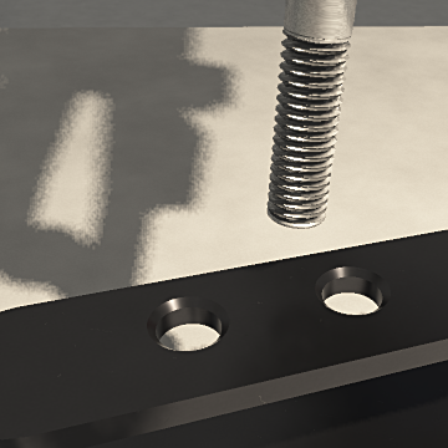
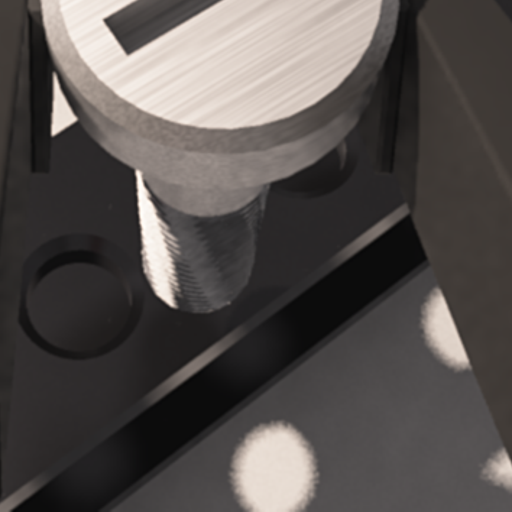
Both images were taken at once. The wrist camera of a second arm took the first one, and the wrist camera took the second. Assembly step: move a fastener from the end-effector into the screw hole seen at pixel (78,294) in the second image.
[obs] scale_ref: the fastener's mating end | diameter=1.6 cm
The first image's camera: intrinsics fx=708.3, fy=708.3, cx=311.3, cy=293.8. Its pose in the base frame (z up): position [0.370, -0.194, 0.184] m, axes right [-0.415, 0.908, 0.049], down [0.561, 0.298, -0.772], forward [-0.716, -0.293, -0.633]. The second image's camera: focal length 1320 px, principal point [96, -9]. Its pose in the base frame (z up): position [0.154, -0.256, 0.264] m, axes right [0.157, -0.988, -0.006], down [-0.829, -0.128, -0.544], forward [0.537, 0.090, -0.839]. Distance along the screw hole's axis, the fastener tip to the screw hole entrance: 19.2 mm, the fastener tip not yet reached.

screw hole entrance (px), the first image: [352, 289]
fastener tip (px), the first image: [295, 215]
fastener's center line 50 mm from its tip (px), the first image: [319, 16]
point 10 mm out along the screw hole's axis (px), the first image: [356, 260]
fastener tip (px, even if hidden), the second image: [197, 260]
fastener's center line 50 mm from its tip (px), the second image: [206, 139]
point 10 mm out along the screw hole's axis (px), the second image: [77, 271]
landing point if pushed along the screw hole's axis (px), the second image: [190, 305]
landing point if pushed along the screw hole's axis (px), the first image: [293, 273]
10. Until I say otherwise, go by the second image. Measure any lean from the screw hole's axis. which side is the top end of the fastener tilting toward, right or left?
left
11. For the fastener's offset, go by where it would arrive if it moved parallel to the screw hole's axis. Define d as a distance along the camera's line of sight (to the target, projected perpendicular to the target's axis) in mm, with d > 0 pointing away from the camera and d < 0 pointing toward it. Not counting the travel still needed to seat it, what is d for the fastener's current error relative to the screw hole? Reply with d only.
-0.6
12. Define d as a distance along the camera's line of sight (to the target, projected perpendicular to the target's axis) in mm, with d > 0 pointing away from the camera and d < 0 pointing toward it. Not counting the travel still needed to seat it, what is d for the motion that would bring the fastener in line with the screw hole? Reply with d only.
0.6
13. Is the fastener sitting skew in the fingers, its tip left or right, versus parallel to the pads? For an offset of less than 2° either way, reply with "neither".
right
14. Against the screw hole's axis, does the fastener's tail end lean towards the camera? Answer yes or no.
yes
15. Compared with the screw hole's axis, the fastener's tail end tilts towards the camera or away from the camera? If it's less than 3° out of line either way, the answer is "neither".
towards
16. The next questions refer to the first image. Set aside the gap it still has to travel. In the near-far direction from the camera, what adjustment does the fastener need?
Move it nearer the camera.
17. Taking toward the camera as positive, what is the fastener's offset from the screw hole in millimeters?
-5.4 mm
